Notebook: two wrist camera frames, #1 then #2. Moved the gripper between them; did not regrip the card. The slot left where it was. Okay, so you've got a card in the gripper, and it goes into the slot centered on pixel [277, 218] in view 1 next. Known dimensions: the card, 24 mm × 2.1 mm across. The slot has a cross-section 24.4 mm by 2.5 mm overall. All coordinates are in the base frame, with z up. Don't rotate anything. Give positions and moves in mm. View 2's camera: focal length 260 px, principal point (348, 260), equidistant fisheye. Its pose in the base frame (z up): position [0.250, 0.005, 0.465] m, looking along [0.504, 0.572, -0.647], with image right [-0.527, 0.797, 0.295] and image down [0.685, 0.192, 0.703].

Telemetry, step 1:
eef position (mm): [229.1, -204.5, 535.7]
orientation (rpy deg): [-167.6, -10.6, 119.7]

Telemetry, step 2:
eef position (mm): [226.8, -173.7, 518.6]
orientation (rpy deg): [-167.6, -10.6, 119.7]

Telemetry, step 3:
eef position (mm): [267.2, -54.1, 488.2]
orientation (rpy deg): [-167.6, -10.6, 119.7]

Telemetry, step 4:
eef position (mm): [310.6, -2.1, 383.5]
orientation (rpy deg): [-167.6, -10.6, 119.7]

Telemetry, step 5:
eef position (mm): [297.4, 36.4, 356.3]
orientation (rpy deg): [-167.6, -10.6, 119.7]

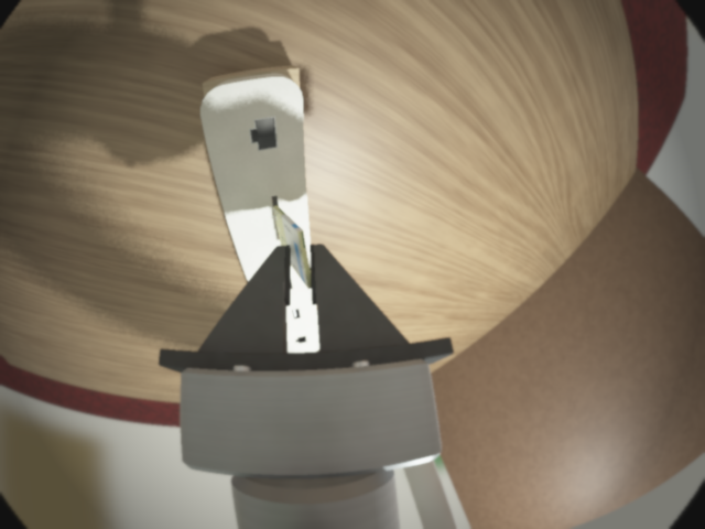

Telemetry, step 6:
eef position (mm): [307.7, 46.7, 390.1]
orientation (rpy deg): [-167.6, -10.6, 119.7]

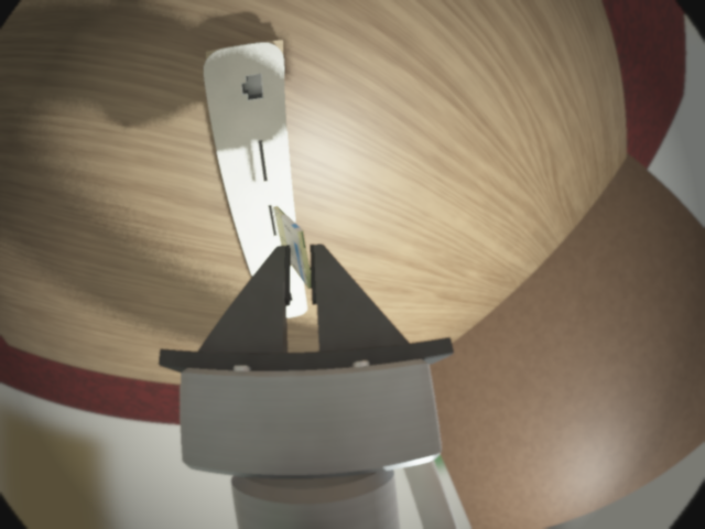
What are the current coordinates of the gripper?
[307.7, 46.7, 390.1]
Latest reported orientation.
[-167.6, -10.6, 119.7]
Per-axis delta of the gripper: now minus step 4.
[-2.9, 48.8, 6.6]
